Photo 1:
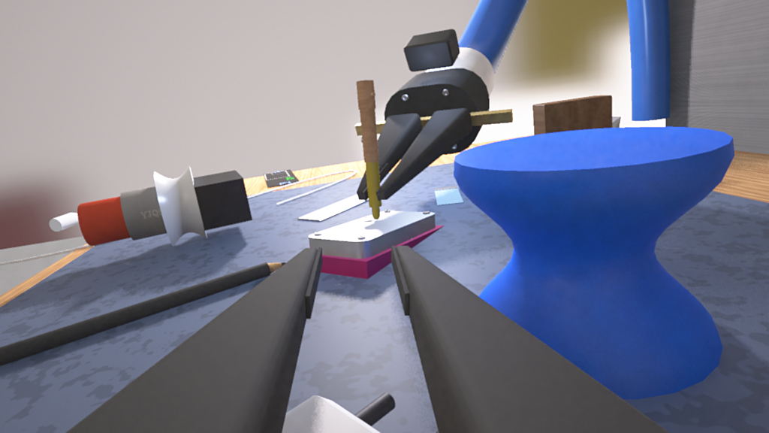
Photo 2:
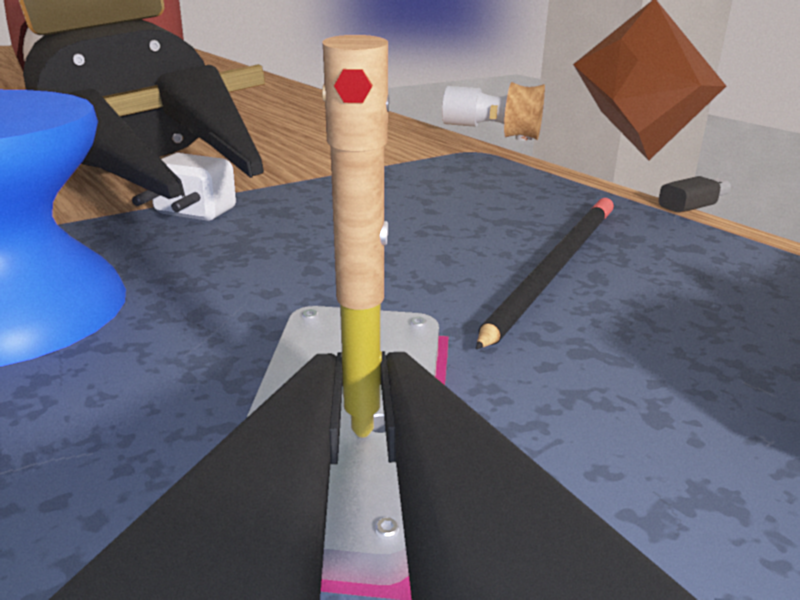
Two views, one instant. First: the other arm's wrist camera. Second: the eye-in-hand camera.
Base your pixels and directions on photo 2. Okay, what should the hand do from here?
Shift the grasped component 4.0 mm right and 3.6 mm farther from the camera. Then guide it straight in.
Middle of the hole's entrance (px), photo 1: (368, 221)
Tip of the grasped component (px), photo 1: (376, 219)
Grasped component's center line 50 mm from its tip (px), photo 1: (369, 136)
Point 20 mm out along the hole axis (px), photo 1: (365, 188)
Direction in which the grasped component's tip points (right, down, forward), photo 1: [0.08, 0.98, 0.17]
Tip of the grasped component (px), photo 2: (362, 432)
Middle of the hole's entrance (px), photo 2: (380, 423)
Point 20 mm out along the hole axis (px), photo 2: (380, 351)
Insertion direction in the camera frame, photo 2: [-0.01, 0.84, 0.54]
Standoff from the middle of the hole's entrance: 0.7 mm
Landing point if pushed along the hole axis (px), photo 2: (362, 435)
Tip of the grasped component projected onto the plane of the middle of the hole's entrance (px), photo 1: (376, 220)
